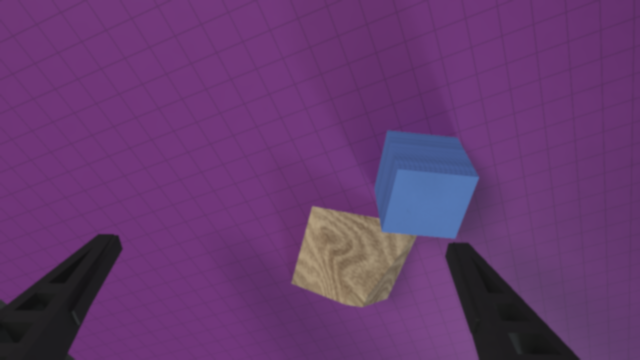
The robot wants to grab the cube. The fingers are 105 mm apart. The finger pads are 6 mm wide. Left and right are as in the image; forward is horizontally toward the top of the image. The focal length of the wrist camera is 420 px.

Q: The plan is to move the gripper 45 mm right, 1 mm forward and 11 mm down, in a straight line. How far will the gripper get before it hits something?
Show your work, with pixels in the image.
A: Path of the gripper's tip: (284, 245) to (418, 222)
Height above the table: 40 mm to 29 mm
Nothing is in the way.
Answer: All the way

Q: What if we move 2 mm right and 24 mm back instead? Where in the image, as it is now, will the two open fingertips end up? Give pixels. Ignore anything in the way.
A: (143, 291) and (439, 298)

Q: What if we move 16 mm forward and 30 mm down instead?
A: (142, 151) and (434, 158)
